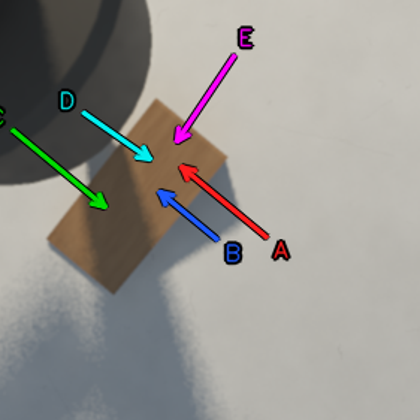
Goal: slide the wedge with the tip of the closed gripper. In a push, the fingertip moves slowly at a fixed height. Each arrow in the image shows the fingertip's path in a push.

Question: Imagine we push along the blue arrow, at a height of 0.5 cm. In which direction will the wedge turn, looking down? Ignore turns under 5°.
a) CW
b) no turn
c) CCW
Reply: b
